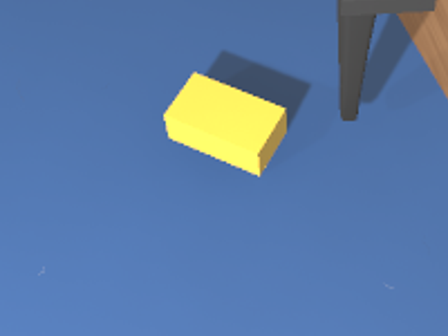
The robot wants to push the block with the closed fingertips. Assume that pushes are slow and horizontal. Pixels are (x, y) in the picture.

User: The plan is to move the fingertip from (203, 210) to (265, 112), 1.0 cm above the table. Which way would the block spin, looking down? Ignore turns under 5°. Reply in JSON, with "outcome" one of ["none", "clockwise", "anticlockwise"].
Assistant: {"outcome": "anticlockwise"}
